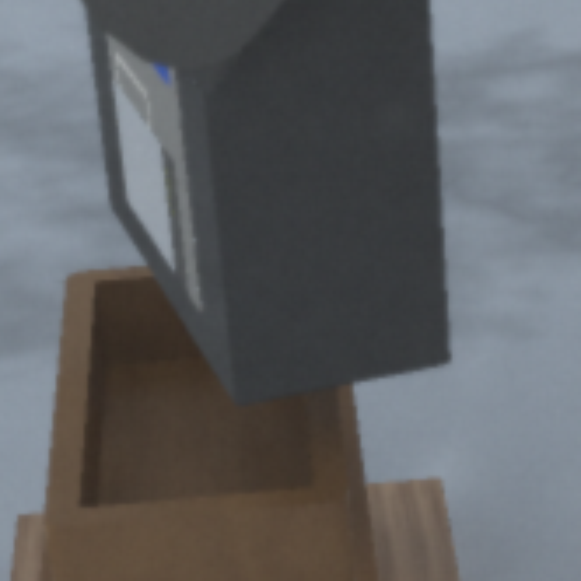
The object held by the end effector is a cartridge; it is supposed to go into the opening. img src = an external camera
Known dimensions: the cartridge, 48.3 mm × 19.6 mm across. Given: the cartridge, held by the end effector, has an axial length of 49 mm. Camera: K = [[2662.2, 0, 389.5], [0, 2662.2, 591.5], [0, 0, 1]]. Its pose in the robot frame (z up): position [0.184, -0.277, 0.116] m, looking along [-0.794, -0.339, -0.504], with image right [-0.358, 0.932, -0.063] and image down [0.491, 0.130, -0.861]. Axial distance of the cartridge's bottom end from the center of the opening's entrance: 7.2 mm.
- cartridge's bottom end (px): (269, 283)
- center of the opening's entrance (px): (195, 375)
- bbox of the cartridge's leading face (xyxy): [117, 180, 443, 406]
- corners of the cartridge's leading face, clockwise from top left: (117, 212), (293, 180), (443, 365), (240, 406)
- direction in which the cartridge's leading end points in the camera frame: [0.06, 0.86, 0.51]
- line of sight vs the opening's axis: 65°
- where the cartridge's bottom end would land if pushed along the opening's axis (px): (275, 352)
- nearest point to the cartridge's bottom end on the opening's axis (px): (187, 306)
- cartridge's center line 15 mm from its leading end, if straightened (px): (254, 133)
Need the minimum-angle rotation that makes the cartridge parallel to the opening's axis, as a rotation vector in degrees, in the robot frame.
[0, -1, 0]
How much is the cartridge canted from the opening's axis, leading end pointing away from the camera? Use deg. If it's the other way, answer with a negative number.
1
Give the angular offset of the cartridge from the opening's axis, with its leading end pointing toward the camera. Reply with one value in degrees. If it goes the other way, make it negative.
-1
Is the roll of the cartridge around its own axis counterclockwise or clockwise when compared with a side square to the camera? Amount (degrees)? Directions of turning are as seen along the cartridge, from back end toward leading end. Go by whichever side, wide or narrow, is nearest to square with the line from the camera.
14° counterclockwise
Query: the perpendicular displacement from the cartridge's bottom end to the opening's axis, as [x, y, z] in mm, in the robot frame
[6.5, -5.5, 0.0]
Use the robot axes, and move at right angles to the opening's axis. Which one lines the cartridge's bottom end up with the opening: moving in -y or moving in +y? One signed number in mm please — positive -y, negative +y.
5.5
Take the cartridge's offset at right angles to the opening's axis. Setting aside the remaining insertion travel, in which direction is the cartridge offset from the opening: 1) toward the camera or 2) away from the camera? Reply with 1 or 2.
2
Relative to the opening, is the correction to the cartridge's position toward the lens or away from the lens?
Toward the lens
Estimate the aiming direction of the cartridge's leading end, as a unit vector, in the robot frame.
[-0.01, 0.00, -1.00]
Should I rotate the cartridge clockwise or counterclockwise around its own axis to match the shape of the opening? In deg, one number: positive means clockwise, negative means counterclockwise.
14
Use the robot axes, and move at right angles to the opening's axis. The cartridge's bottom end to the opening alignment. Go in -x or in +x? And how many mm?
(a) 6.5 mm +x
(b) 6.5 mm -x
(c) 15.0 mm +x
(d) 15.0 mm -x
a
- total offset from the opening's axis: 8.5 mm
